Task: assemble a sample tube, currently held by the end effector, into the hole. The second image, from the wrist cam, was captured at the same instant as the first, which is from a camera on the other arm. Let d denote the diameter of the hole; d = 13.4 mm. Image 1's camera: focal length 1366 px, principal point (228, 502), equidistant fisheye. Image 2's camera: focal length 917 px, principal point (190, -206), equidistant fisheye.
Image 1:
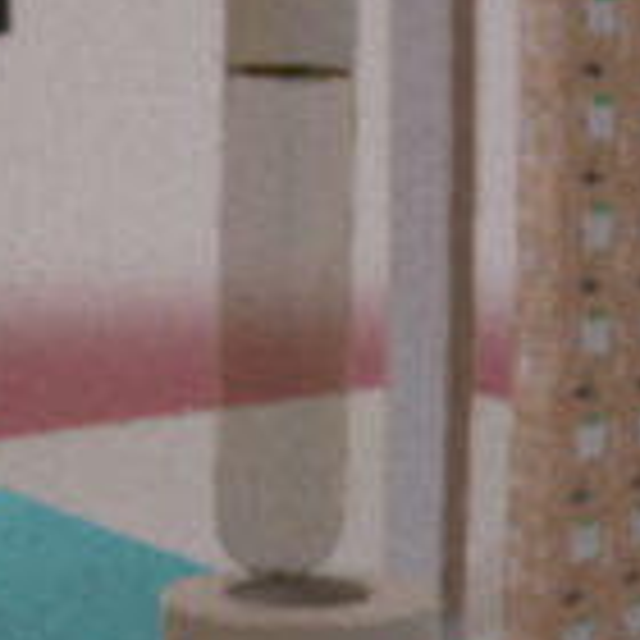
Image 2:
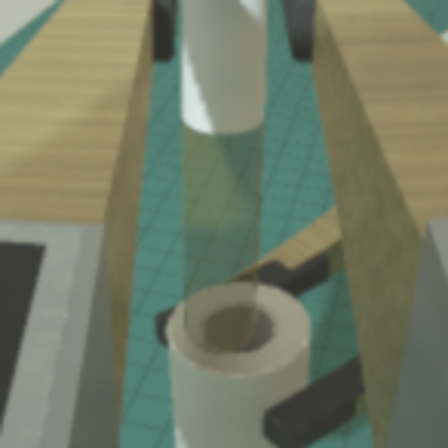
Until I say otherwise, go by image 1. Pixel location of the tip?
(278, 576)
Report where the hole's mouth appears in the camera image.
(300, 591)
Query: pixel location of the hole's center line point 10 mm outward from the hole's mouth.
(301, 485)
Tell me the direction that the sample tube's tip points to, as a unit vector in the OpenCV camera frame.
[-0.02, 0.98, 0.20]
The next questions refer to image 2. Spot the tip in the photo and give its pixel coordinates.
(218, 345)
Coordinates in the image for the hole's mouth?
(239, 325)
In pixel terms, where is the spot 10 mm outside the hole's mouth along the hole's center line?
(238, 287)
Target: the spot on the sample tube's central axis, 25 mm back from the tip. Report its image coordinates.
(221, 237)
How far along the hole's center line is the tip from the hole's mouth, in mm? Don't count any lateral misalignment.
0.2 mm
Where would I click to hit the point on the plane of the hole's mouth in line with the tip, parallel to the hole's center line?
(218, 345)
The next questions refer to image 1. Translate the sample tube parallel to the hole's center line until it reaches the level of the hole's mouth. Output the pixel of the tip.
(278, 578)
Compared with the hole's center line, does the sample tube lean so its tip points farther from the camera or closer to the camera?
Farther
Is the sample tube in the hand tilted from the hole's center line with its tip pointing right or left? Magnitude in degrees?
1° left
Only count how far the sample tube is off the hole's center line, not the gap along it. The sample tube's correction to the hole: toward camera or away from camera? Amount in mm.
Toward camera, 6.1 mm.
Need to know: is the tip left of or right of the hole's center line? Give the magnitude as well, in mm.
2.1 mm left
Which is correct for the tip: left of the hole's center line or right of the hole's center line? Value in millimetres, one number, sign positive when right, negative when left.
-2.1
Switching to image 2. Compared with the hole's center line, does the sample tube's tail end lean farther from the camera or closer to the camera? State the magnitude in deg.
3° farther
